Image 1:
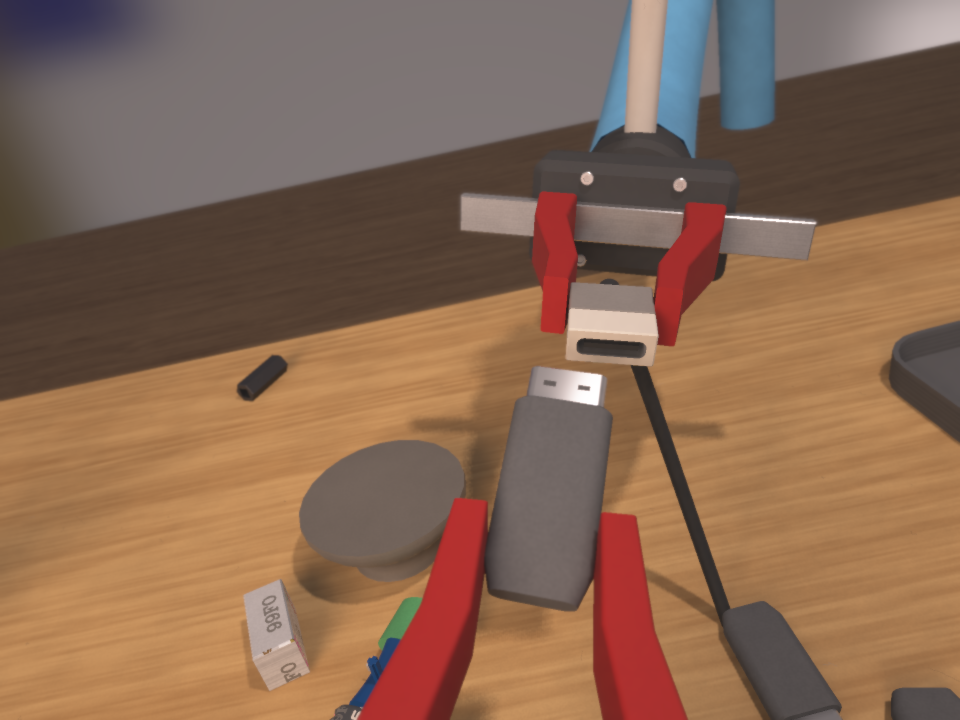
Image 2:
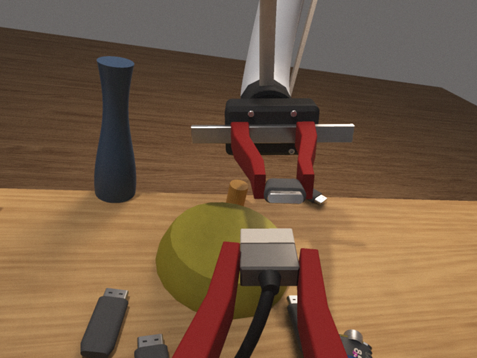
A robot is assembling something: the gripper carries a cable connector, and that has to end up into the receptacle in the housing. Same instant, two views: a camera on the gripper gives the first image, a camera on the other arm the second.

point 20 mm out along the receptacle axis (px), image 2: [263, 211]
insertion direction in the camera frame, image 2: [-0.01, 0.48, -0.88]
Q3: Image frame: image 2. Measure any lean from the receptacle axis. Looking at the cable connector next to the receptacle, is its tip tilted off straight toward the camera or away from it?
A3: Its tip is tilted off toward the camera.
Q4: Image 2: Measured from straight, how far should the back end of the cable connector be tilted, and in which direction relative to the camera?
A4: 22.0°, toward the camera
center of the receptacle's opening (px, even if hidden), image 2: [265, 237]
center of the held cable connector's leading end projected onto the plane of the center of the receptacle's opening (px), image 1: [571, 324]
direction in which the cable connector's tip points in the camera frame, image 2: [-0.10, 0.13, -0.99]
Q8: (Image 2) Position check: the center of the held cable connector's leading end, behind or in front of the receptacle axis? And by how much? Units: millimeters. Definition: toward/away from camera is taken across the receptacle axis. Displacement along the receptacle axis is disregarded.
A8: 4.6 mm in front
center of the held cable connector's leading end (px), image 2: [285, 198]
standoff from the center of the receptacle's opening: 20.9 mm
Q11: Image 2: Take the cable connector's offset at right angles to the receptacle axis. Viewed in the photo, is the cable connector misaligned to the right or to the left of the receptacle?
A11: Right
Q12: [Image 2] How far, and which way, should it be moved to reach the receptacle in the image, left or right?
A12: 11.0 mm left
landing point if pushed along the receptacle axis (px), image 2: [290, 225]
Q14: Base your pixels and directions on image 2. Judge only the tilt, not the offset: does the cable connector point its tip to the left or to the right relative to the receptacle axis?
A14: left
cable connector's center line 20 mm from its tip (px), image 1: [555, 457]
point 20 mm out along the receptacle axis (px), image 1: [612, 398]
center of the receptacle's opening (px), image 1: [611, 348]
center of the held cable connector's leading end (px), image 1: [569, 375]
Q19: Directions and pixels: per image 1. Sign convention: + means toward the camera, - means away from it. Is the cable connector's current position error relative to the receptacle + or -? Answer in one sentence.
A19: The error is +.
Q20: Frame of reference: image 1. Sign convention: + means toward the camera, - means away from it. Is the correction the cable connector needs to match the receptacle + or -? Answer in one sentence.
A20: The correction is -.
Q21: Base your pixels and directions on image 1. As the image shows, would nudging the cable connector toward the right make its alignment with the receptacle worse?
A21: No
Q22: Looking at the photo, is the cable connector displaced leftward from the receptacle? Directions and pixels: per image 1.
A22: Yes
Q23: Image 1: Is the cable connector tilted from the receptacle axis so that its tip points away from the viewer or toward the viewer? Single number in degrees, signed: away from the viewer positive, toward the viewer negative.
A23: -21.1
